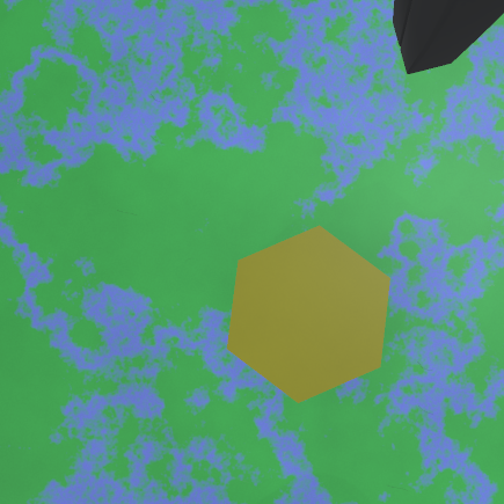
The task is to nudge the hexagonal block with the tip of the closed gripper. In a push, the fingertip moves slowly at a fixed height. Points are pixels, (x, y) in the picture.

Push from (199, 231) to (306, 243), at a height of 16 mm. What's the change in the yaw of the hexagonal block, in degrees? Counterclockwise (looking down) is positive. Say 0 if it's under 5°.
-16
